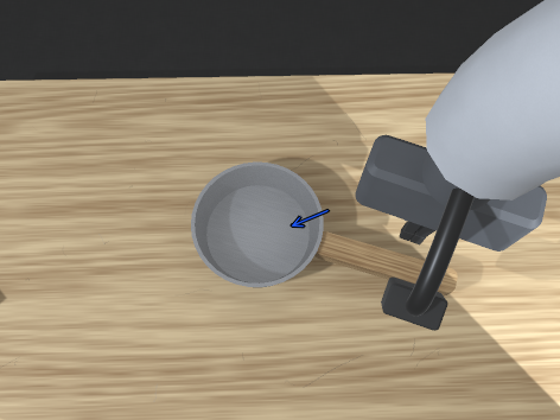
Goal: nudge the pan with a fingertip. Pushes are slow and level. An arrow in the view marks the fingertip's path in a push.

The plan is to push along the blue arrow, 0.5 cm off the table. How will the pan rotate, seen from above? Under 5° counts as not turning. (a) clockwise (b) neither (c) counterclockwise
b
